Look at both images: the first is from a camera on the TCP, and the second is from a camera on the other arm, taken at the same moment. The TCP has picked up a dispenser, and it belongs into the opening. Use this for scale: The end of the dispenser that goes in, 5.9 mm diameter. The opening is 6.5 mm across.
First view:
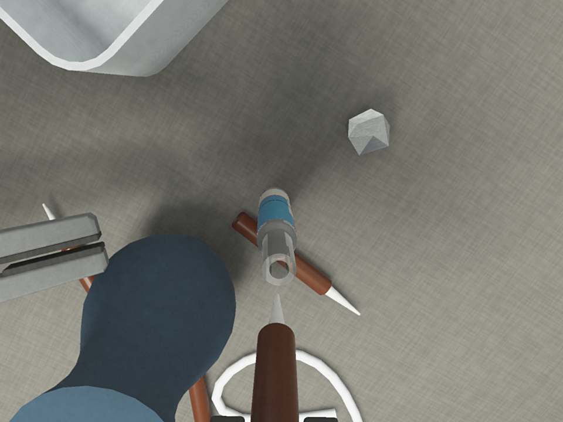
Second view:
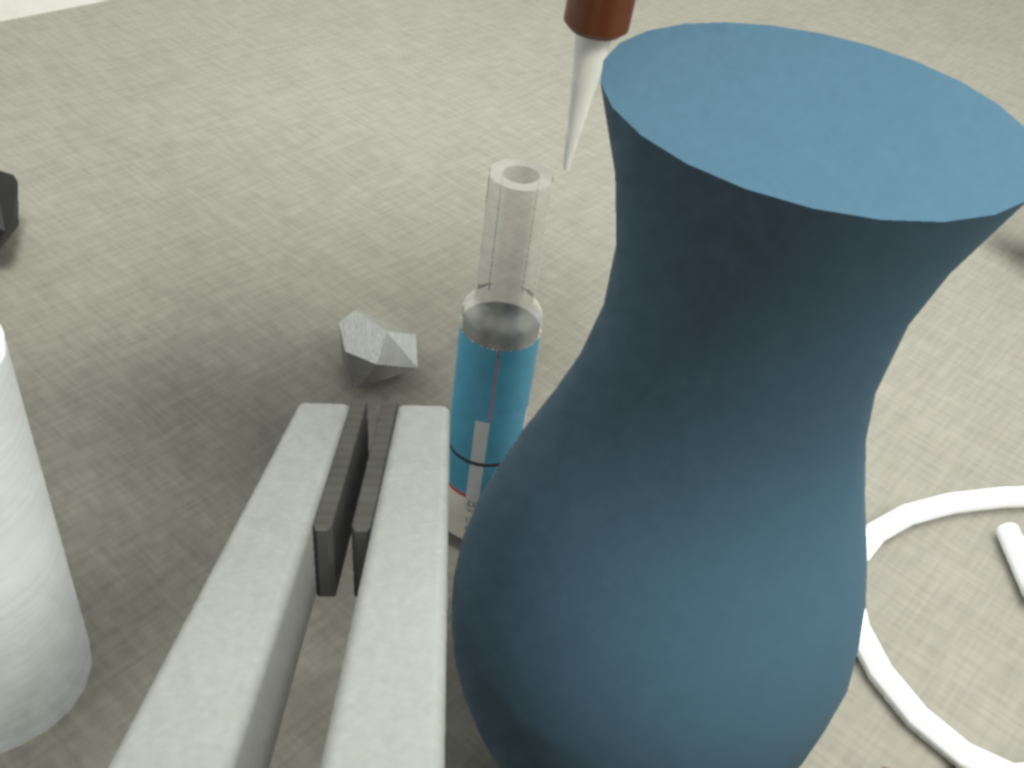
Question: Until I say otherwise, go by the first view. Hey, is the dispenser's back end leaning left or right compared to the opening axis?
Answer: left
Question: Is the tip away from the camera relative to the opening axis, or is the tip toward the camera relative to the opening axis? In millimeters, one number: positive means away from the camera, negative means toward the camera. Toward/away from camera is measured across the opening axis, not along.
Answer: +7.5
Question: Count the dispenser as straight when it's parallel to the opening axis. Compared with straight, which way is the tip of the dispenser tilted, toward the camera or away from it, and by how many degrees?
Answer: Toward the camera, 2°
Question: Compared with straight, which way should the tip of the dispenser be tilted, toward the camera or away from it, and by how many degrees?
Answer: Away from the camera, 2°
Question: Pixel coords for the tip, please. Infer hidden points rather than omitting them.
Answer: (277, 295)
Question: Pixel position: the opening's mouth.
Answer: (279, 269)
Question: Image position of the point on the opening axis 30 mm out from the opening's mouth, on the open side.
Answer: (282, 313)
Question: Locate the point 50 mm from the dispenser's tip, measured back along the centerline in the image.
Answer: (275, 402)
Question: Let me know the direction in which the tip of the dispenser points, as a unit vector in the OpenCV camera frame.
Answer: [0.01, -0.31, 0.95]
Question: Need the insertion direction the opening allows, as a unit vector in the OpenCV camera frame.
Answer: [-0.02, -0.27, 0.96]
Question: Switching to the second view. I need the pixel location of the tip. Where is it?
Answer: (565, 168)
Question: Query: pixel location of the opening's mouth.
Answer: (521, 174)
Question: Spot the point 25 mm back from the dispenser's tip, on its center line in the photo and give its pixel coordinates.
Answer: (595, 25)
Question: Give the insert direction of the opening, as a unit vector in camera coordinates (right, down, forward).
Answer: [-0.11, 0.76, 0.64]
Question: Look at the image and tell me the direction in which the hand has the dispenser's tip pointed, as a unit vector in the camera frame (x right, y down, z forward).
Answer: [-0.14, 0.73, 0.67]
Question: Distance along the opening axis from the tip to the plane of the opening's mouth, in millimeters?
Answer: 3.2 mm
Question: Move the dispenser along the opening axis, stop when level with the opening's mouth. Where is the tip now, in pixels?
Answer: (563, 185)
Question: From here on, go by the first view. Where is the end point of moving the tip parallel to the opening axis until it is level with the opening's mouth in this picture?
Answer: (276, 290)
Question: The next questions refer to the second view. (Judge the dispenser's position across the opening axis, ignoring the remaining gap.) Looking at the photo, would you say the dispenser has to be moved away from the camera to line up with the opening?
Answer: Yes
